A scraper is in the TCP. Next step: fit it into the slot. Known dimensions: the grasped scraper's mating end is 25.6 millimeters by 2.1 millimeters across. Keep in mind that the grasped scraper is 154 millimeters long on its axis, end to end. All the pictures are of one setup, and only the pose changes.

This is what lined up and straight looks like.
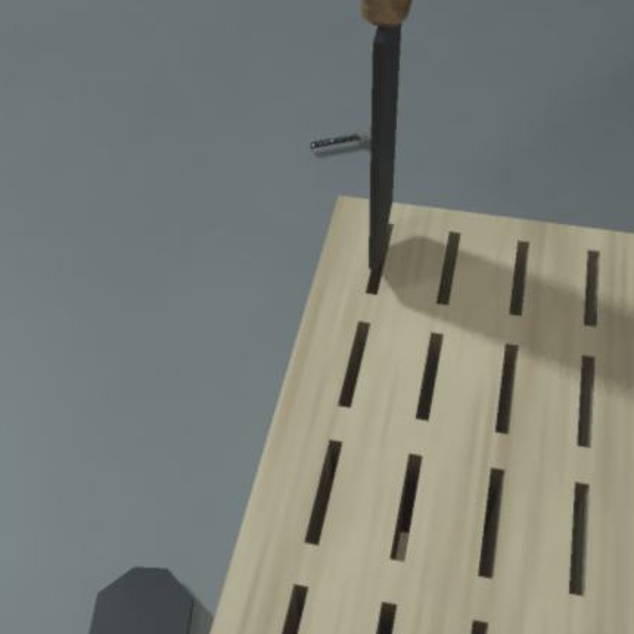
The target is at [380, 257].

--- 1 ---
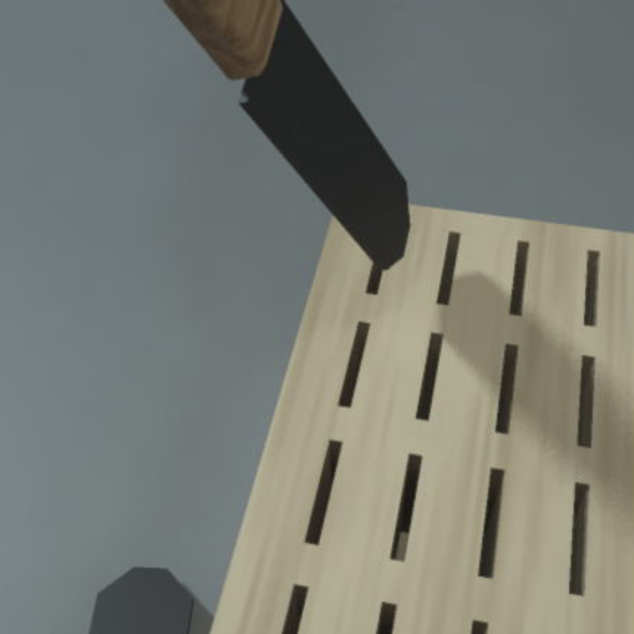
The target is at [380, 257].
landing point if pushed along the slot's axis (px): [403, 272]
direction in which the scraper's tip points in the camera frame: [0.46, 0.38, 0.81]
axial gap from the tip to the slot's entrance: 12.1 mm

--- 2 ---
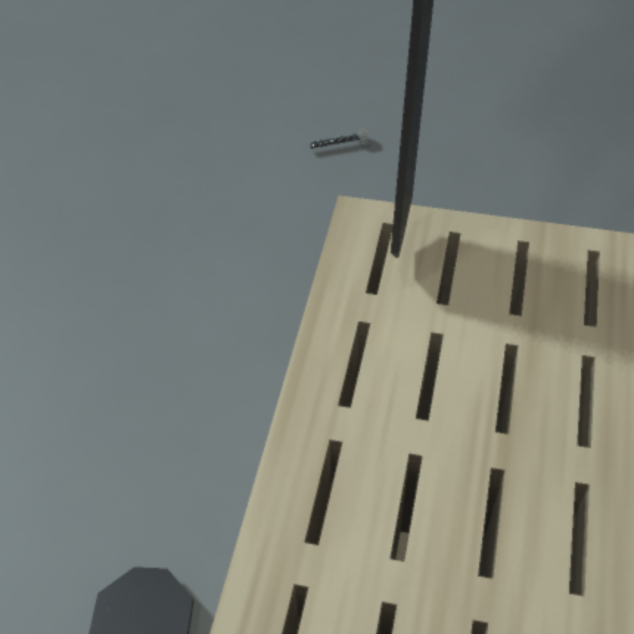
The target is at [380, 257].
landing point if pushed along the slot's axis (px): [398, 260]
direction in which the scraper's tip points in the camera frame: [-0.01, 0.69, 0.72]
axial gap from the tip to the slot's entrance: 4.9 mm

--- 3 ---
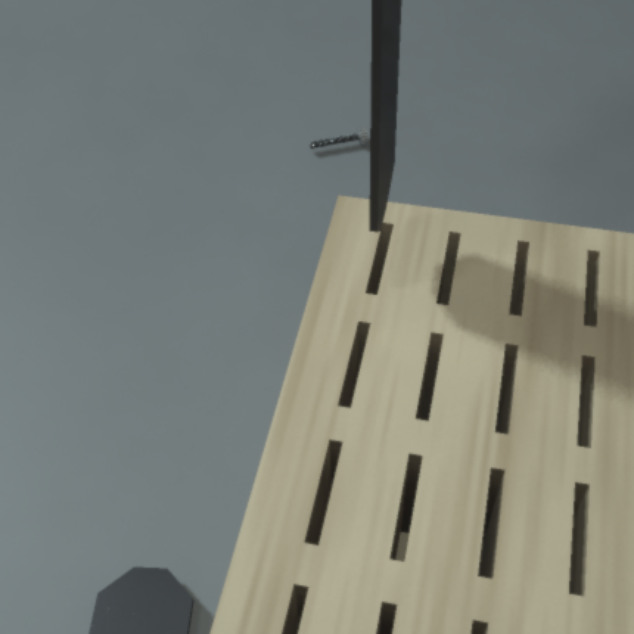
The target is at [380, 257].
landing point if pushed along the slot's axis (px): [380, 258]
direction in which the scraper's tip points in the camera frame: [0.04, 0.57, 0.82]
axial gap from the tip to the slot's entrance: 15.4 mm

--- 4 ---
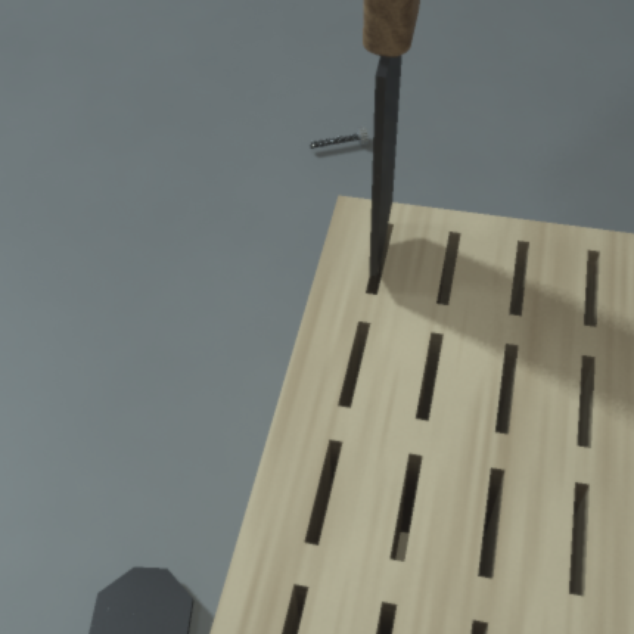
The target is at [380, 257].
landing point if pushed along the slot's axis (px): [380, 256]
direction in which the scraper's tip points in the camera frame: [0.03, 0.48, 0.87]
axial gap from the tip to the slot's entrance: 0.6 mm

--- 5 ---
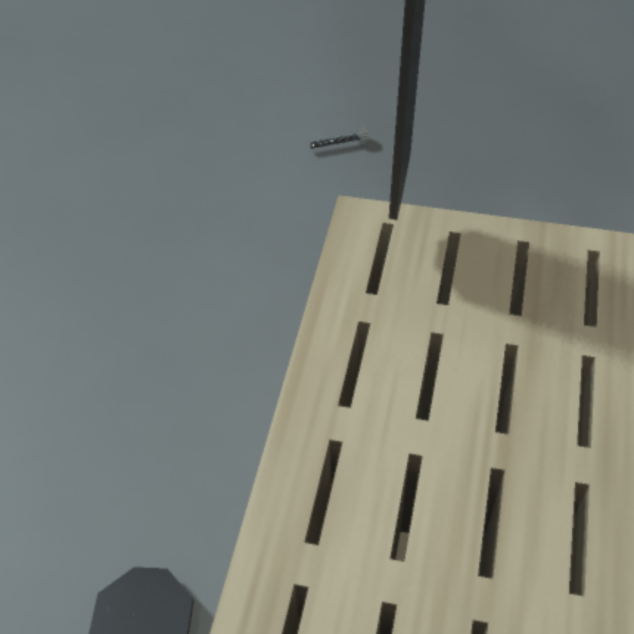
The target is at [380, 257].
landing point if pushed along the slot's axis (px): [396, 239]
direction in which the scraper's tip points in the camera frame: [0.01, 0.59, 0.81]
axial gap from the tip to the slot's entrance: 11.8 mm

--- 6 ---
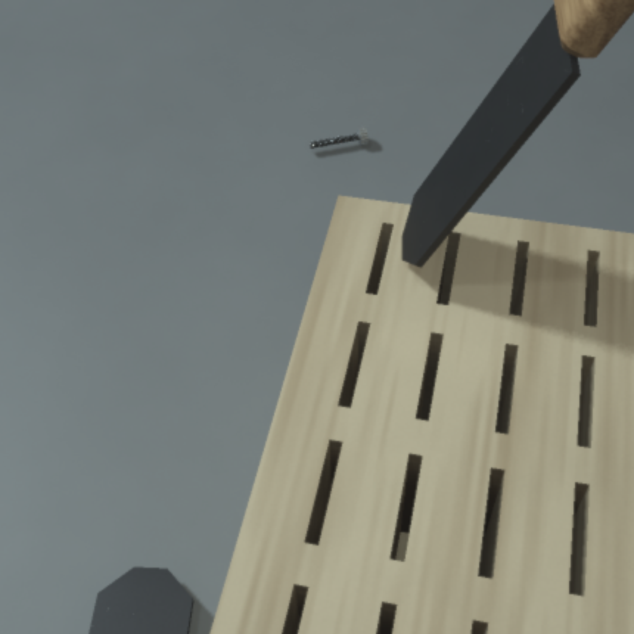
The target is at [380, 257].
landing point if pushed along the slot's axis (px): [403, 252]
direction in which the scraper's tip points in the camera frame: [-0.39, 0.49, 0.78]
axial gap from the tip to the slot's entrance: 1.8 mm

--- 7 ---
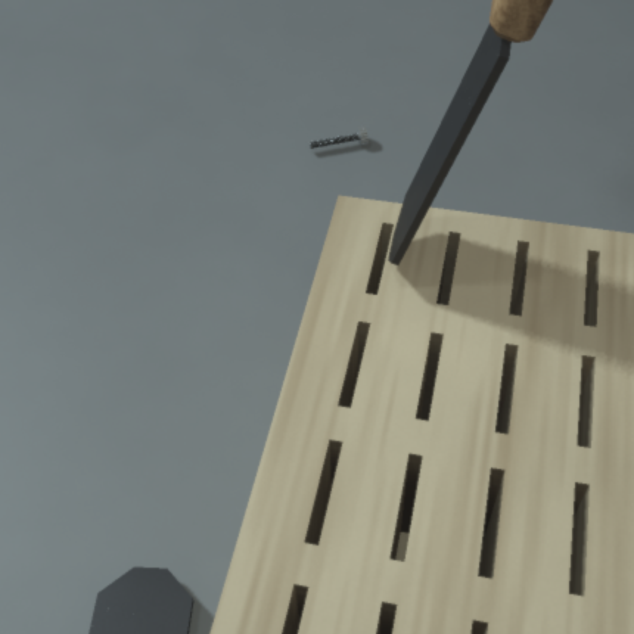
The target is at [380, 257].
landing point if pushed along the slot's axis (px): [391, 253]
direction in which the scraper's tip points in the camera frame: [-0.25, 0.51, 0.82]
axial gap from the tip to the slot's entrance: 2.1 mm
